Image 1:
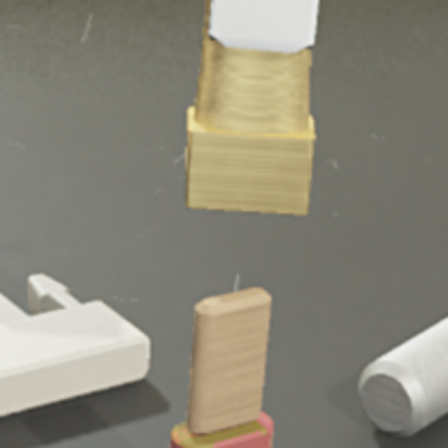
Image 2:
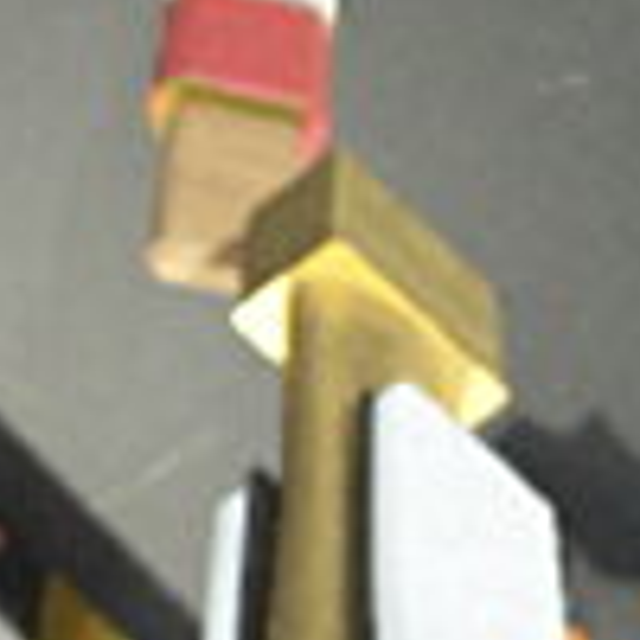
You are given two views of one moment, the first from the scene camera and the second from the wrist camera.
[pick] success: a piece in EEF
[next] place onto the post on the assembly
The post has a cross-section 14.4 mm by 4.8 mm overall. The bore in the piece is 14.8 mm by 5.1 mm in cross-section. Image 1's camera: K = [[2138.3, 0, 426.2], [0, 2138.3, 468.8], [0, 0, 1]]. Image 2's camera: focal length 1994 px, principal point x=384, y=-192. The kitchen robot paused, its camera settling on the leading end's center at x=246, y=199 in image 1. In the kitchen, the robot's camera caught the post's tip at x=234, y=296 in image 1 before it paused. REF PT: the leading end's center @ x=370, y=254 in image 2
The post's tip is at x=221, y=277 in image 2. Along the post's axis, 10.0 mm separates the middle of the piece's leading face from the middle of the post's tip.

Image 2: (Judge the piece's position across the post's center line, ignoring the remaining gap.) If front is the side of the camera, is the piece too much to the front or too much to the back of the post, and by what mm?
Too much to the front, 11 mm.

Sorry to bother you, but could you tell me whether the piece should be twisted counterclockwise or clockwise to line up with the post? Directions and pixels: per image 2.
Counterclockwise

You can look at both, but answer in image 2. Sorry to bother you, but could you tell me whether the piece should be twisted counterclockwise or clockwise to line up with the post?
Counterclockwise

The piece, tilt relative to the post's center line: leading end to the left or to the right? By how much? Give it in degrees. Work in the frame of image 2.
Left, 1°

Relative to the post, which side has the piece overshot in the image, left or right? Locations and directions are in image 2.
Right

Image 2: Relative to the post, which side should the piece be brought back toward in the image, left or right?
Left

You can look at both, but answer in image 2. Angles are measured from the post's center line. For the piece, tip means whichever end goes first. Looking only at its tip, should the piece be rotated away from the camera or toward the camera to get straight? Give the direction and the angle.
Toward the camera, 2°

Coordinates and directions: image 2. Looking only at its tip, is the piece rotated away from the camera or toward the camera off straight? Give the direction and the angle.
Away from the camera, 2°
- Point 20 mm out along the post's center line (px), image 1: x=243, y=186
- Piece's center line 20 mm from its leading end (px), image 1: x=253, y=88
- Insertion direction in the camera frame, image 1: [-0.12, 0.85, 0.51]
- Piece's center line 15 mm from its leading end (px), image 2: x=372, y=365
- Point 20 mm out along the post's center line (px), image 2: x=204, y=426
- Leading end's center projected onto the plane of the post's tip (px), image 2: x=370, y=186
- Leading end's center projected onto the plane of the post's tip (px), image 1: x=241, y=252

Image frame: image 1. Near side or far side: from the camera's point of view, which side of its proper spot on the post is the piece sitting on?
Far side

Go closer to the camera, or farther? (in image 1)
Closer.
